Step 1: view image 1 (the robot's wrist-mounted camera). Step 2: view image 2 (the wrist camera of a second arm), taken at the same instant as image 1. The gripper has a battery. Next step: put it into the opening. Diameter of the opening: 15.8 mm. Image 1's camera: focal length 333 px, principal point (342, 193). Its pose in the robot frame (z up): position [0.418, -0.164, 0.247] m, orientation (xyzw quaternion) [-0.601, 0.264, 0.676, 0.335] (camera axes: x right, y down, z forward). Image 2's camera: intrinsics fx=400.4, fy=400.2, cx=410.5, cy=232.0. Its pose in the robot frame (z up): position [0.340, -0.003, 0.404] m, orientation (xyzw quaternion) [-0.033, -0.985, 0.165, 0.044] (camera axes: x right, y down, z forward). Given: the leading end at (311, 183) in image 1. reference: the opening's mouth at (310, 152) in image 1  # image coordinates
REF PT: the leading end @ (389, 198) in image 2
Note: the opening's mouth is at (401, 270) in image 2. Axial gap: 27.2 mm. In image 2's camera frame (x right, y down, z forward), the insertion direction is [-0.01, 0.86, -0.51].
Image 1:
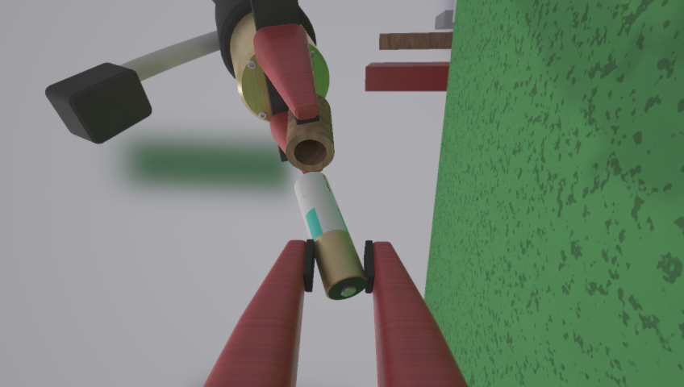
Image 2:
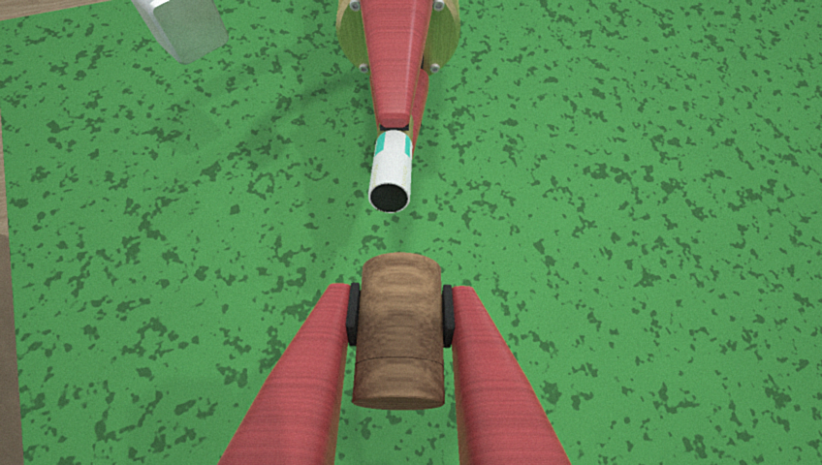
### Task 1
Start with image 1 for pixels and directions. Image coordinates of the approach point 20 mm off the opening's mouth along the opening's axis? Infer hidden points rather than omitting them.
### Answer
(310, 180)
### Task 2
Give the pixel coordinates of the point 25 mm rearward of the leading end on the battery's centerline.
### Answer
(326, 229)
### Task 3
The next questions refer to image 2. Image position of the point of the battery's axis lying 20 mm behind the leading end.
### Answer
(392, 163)
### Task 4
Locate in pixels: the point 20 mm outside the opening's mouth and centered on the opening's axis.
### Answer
(403, 215)
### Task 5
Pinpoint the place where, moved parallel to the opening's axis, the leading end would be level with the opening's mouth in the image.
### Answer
(385, 271)
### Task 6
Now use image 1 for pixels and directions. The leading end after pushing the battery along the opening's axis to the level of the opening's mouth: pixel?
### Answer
(310, 144)
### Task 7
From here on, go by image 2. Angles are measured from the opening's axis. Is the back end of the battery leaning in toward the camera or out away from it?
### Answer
away
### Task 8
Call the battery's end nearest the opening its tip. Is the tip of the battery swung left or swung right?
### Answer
It's swung left.
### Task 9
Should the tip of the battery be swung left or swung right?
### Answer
It should be swung right.
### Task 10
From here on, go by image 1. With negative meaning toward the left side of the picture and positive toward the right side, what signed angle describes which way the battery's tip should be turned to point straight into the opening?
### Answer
+13°
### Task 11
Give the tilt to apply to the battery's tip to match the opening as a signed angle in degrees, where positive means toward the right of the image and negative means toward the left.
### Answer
+13°
